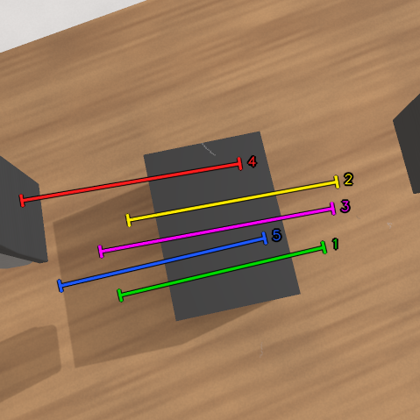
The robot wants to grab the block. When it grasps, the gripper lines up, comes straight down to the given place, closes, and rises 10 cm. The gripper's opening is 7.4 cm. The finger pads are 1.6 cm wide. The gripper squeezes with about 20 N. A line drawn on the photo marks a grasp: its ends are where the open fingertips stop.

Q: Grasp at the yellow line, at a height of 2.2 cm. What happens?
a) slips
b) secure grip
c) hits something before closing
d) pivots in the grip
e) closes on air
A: b
